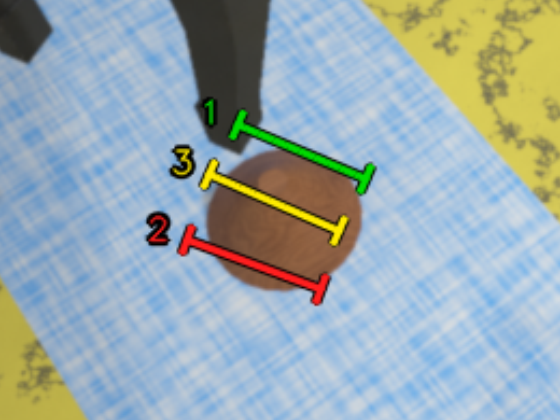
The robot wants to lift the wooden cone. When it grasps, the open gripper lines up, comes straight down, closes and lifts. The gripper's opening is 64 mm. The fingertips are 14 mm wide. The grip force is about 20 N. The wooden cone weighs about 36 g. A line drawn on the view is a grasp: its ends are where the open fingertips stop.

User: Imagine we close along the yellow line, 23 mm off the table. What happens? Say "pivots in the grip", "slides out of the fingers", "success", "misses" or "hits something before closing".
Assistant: slides out of the fingers
